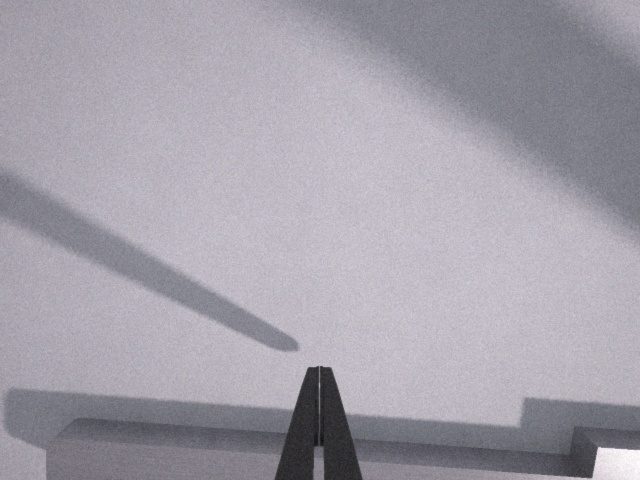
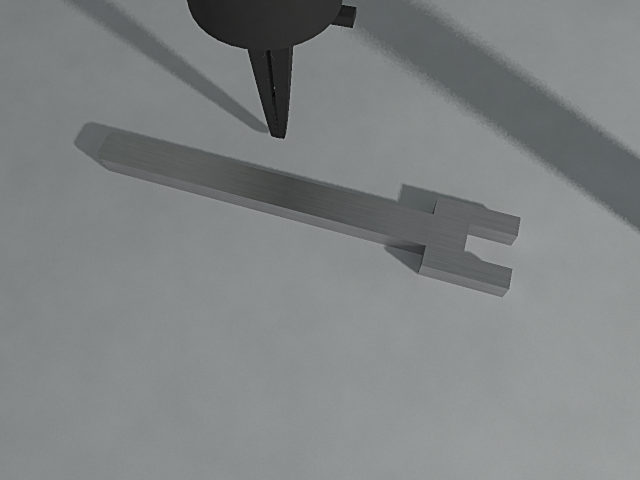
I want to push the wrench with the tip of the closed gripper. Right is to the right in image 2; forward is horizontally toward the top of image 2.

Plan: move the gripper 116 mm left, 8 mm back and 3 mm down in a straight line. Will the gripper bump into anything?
Yes
